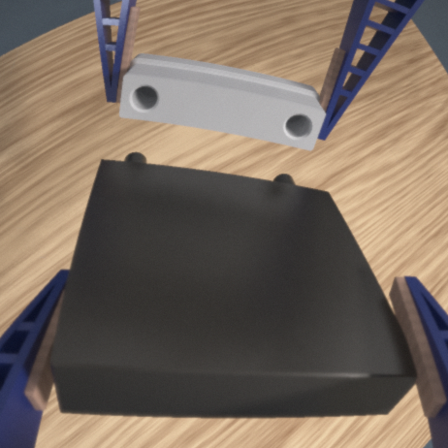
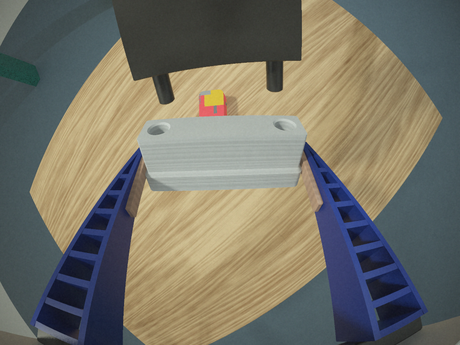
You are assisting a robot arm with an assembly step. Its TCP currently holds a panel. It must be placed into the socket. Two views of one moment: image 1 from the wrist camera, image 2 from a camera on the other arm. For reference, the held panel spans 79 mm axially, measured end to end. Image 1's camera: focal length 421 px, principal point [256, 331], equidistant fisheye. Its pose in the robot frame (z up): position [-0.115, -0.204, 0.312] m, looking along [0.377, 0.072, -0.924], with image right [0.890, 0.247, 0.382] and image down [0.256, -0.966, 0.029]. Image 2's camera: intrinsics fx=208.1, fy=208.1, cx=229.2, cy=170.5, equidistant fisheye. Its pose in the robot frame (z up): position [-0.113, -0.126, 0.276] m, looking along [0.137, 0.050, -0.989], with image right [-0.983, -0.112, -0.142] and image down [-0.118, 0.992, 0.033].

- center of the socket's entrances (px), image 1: [222, 110]
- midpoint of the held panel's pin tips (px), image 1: [211, 170]
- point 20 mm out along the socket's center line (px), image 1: [222, 135]
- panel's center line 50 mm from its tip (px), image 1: [230, 280]
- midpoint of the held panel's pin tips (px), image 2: [219, 94]
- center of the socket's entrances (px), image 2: [221, 124]
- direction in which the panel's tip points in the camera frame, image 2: [0.10, 0.71, 0.69]
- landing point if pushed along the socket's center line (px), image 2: [220, 103]
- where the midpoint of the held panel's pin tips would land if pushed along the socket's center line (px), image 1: [211, 164]
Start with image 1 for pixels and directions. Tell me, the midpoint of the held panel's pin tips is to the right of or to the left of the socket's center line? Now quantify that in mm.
left, 2.6 mm
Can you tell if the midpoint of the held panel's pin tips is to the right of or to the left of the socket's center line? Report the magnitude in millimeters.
left, 2.6 mm
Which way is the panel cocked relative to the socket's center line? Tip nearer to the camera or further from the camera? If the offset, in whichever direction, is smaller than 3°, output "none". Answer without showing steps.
none
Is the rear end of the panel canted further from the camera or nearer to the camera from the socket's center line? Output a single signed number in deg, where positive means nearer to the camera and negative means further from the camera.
0
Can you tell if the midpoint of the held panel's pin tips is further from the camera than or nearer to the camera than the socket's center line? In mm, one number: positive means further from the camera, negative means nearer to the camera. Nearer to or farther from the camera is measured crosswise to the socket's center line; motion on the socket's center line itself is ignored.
17.9
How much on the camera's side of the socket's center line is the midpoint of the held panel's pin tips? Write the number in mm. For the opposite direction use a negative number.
-17.9
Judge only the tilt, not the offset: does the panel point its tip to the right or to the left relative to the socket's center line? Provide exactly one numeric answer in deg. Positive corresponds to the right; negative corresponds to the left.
-6
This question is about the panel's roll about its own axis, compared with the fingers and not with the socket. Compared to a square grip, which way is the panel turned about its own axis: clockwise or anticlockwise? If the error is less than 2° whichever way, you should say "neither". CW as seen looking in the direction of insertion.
clockwise
